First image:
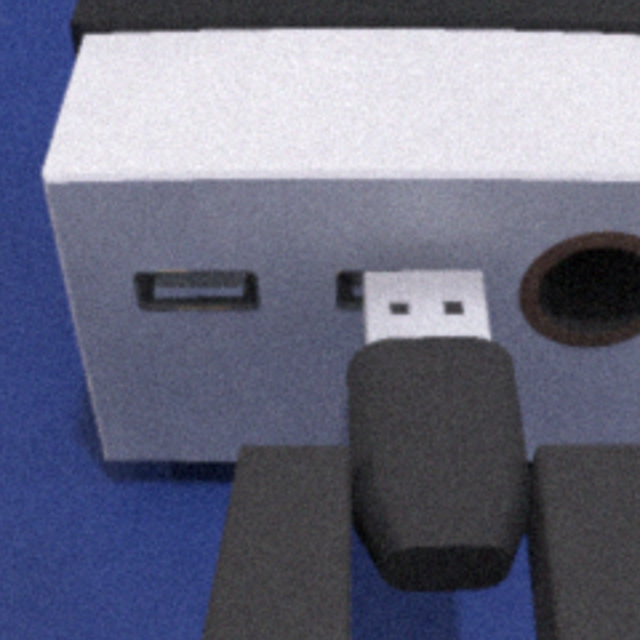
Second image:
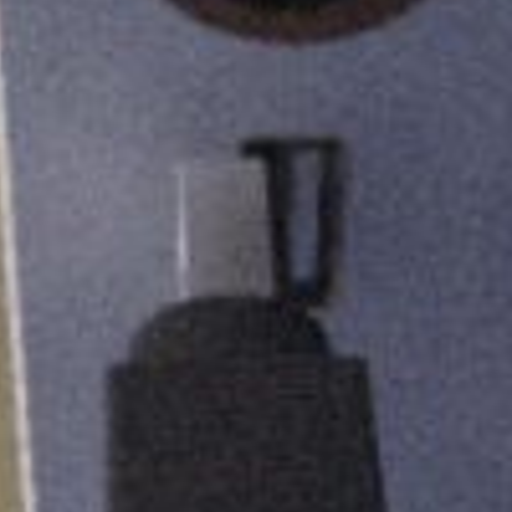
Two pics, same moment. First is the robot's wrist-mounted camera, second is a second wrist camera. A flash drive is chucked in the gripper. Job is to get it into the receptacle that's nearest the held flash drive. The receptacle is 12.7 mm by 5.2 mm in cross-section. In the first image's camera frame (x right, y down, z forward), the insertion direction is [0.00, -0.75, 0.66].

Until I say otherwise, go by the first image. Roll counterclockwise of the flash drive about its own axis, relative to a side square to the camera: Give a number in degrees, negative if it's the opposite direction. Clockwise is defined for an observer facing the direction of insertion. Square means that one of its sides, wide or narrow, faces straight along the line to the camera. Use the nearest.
-5.9

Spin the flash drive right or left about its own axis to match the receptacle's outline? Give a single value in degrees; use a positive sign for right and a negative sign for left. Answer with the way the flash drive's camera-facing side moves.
0.0

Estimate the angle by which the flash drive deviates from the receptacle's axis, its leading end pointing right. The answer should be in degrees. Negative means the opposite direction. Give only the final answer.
-1.4

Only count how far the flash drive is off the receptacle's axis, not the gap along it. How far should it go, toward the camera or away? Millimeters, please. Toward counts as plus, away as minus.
-3.8 mm

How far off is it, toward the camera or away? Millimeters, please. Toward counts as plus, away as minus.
+3.8 mm
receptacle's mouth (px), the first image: (398, 290)
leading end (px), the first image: (422, 285)
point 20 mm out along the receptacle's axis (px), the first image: (403, 434)
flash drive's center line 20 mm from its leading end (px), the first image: (435, 434)
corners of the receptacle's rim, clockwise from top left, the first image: (338, 272), (459, 272), (456, 308), (339, 308)
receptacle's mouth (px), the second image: (289, 227)
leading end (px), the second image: (220, 242)
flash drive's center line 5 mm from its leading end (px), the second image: (223, 306)
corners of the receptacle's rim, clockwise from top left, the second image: (244, 141), (341, 139), (332, 307), (241, 310)
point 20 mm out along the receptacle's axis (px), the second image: (314, 503)
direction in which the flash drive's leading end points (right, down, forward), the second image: [0.01, -0.73, 0.68]
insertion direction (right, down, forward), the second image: [0.00, -0.75, 0.66]
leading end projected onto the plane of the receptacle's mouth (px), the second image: (217, 198)
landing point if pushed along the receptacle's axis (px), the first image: (421, 262)
